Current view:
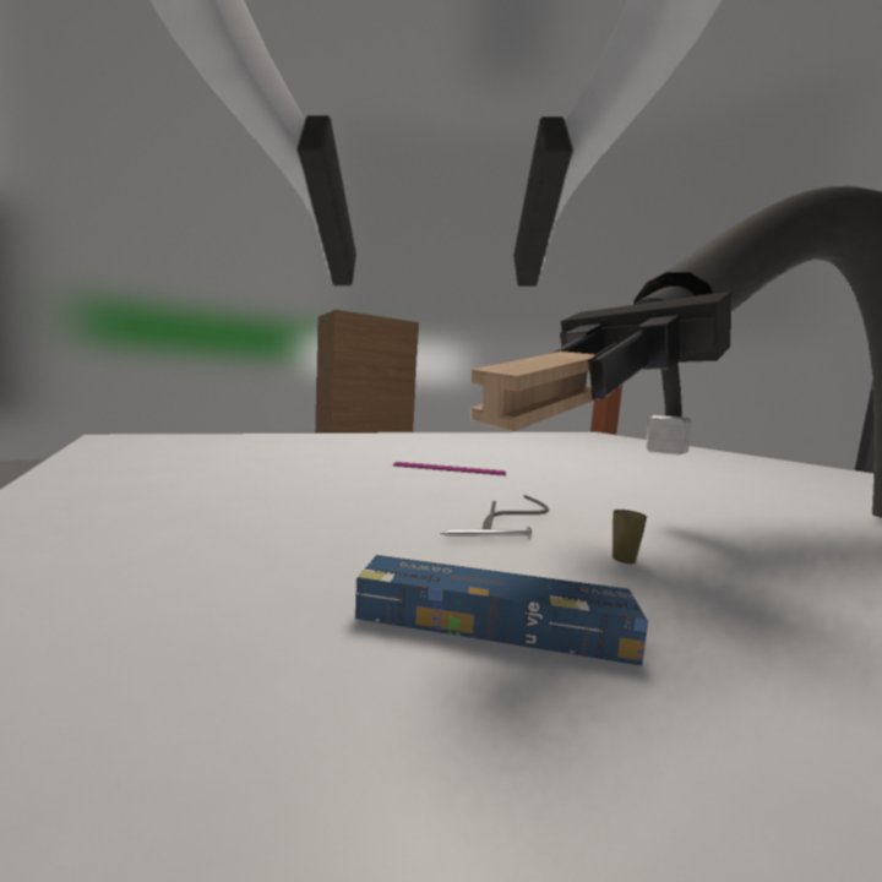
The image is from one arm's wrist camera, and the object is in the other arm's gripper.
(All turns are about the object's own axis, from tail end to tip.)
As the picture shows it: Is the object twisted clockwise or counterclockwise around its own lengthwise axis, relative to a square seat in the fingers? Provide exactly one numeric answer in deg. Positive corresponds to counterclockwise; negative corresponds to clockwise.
-8.1

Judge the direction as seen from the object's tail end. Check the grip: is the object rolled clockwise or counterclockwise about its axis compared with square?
counterclockwise

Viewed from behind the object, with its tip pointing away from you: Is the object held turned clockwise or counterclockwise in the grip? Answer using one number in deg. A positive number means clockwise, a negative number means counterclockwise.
-8.1
